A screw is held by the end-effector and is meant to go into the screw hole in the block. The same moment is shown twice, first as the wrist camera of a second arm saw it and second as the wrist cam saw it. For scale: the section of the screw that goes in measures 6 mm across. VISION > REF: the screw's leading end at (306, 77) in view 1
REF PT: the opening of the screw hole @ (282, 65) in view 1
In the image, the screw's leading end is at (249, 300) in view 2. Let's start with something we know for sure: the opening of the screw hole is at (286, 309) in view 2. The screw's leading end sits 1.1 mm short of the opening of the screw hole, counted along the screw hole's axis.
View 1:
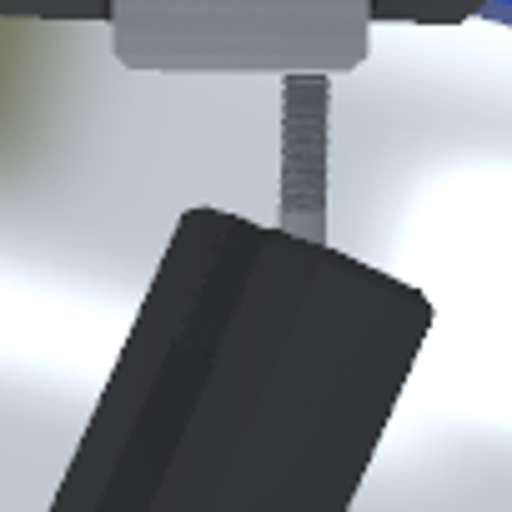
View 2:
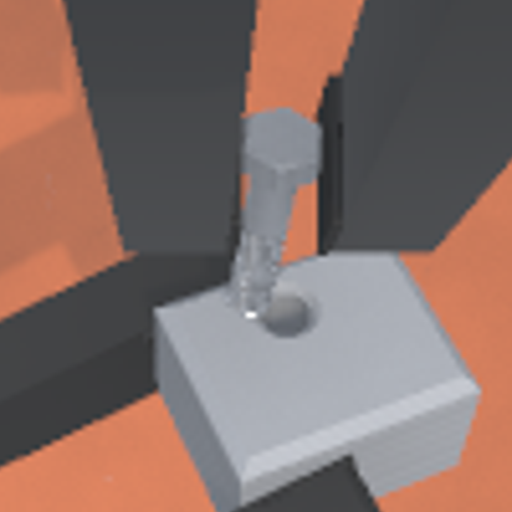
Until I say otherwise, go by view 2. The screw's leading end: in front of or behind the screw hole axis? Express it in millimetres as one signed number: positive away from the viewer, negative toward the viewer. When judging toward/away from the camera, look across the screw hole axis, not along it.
0.2
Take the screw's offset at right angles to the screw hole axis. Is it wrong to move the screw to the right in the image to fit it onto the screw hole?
No
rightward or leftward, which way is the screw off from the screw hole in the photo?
leftward
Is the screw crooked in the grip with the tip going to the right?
No
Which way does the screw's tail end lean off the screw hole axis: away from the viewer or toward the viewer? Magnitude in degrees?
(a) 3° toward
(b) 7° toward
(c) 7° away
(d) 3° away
d
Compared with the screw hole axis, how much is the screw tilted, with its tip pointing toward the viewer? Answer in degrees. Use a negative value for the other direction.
3
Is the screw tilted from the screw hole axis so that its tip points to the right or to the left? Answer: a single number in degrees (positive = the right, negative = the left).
-5
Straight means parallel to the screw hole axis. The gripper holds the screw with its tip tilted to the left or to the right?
The tip is tilted to the left.
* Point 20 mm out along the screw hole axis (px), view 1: (279, 225)
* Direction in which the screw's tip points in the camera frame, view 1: [0.00, -0.98, -0.21]
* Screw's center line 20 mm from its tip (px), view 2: (269, 200)
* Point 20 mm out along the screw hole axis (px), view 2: (295, 216)
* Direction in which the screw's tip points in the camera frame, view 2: [-0.10, 0.57, 0.81]
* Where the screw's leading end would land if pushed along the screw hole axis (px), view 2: (249, 305)
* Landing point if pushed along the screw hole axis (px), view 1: (306, 68)
